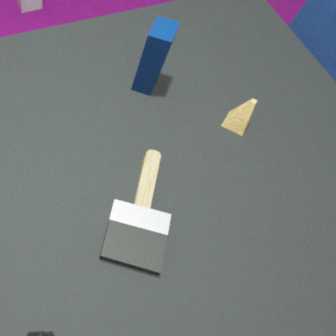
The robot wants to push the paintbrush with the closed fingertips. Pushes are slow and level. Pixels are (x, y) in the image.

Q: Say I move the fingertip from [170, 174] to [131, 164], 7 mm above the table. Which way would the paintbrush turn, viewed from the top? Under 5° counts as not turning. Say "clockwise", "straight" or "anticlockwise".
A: anticlockwise
